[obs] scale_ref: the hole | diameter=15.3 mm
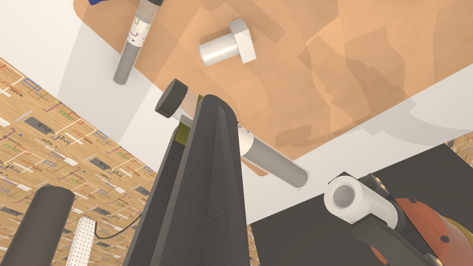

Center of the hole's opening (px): (341, 195)
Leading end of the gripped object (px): (301, 179)
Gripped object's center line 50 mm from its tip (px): (242, 142)
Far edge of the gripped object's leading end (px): (295, 176)
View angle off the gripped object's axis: 46°
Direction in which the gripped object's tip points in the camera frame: [0.76, 0.49, 0.43]
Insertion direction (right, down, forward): [0.77, 0.46, 0.43]
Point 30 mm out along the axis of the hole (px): (312, 177)
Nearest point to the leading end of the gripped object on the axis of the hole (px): (313, 178)
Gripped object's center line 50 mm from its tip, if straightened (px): (240, 144)
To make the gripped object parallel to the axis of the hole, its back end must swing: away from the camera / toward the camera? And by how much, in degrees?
0°
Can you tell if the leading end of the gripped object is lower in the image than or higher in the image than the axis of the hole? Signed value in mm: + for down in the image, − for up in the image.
5
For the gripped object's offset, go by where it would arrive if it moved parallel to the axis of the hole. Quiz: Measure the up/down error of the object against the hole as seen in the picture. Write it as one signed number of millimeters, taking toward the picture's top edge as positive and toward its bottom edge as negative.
-5 mm
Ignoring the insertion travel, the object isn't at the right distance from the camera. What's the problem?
It's too far from the camera.
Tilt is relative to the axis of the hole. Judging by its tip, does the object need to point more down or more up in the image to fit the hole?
up
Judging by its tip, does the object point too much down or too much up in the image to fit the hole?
down
